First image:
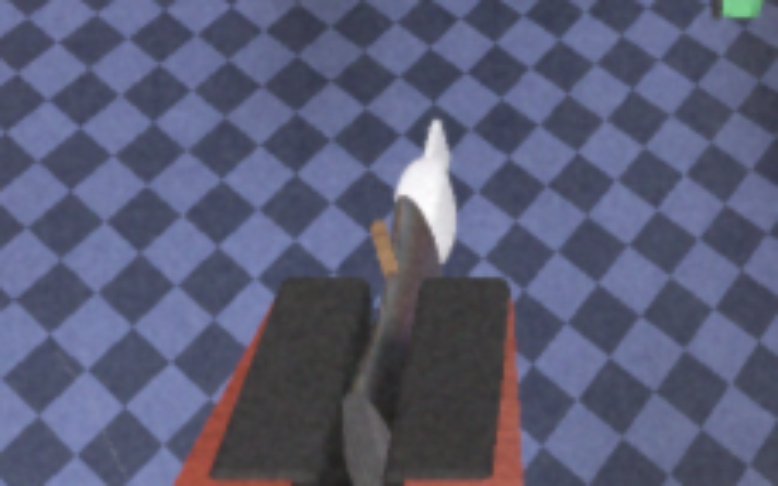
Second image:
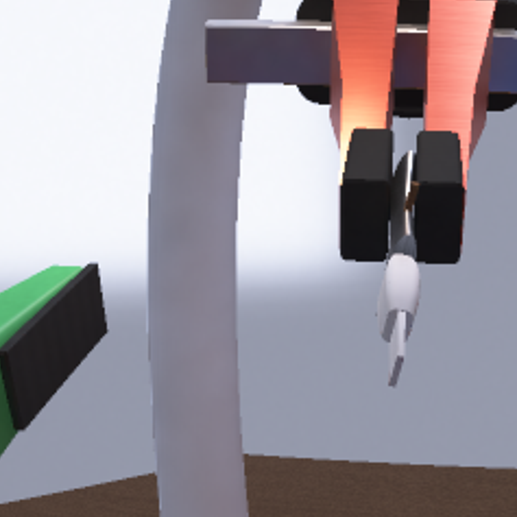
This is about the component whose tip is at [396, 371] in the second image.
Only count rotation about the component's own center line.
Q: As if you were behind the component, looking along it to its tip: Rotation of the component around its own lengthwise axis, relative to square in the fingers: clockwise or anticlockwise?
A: anticlockwise
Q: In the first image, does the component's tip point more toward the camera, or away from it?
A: away
